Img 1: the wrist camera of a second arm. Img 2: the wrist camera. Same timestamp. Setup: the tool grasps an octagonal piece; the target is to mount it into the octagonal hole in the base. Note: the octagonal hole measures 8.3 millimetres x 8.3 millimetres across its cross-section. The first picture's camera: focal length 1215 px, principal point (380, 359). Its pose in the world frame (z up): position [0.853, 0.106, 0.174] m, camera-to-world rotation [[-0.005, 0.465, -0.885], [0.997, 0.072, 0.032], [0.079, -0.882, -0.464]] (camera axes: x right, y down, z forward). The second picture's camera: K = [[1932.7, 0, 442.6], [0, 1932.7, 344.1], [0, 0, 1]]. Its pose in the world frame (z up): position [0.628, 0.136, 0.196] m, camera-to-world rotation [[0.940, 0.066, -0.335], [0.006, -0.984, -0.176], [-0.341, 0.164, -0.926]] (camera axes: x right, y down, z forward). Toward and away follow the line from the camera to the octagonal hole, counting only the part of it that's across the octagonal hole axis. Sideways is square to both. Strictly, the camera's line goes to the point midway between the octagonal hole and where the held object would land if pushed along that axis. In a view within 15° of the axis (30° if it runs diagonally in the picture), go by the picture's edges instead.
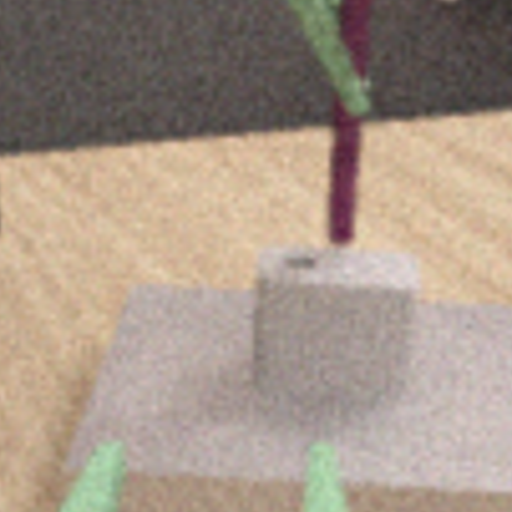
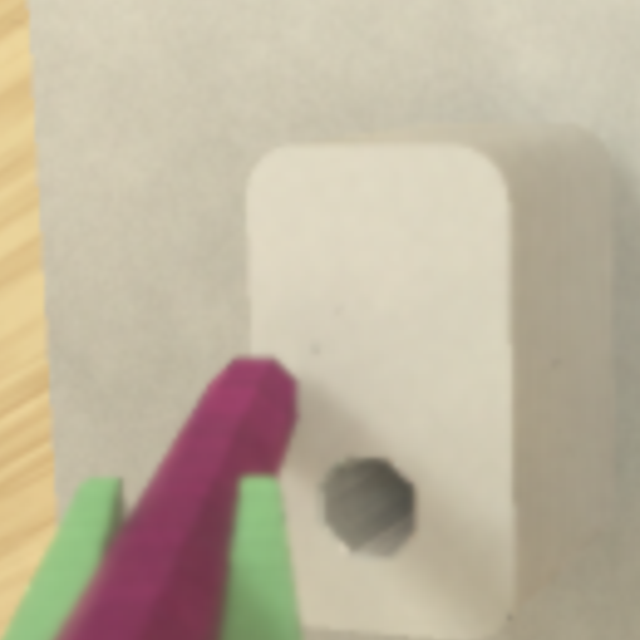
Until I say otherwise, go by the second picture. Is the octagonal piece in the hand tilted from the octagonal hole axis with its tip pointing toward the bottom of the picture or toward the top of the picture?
up
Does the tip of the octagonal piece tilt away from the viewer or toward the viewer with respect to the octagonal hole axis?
away
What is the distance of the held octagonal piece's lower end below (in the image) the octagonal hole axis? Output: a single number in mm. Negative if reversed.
-12
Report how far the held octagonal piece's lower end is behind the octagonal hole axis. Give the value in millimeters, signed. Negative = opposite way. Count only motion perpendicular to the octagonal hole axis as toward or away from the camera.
2
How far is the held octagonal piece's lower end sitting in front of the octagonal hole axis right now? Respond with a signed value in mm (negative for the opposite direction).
-2
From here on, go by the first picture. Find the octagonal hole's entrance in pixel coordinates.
(300, 261)
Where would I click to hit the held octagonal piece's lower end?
(340, 237)
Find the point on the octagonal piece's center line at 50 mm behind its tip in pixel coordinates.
(350, 73)
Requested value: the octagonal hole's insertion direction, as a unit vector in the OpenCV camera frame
[-0.08, 0.88, 0.46]
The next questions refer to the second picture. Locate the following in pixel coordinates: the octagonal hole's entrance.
(368, 507)
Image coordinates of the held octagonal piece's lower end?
(255, 398)
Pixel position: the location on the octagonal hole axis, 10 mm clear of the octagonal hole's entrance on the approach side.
(319, 538)
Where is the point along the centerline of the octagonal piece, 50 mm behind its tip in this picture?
(169, 579)
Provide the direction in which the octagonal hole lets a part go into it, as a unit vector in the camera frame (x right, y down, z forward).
[0.34, -0.16, 0.93]
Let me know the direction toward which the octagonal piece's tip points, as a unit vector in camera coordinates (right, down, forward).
[0.00, -0.18, 0.98]
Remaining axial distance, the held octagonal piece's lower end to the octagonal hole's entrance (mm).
4 mm
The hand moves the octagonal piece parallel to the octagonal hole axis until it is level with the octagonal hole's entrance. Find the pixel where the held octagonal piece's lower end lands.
(275, 389)
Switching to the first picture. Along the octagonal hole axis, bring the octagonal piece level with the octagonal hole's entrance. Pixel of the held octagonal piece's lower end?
(339, 251)
